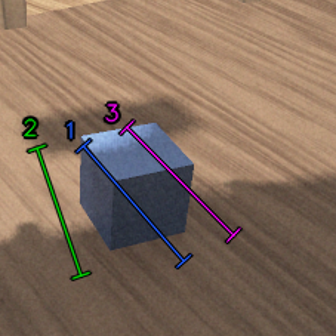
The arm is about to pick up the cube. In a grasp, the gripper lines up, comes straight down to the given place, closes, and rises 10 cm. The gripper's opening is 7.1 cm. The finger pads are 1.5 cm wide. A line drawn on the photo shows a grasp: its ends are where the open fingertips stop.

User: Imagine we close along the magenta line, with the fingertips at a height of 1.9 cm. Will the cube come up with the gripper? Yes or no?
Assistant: Yes
